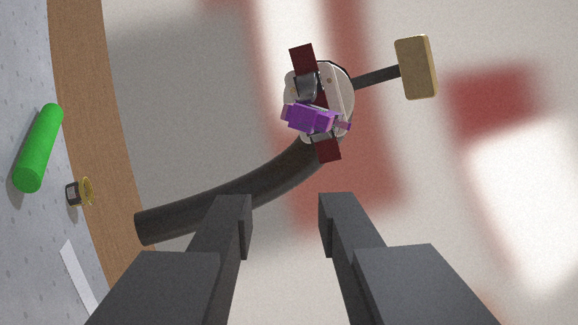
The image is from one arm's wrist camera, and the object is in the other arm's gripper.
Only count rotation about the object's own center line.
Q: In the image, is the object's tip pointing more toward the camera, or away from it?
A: Toward

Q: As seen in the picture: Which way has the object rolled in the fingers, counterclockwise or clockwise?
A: Clockwise

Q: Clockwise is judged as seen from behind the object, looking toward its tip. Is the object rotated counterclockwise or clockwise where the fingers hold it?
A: Counterclockwise

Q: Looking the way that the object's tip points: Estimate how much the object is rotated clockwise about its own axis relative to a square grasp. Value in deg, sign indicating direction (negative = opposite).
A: -30
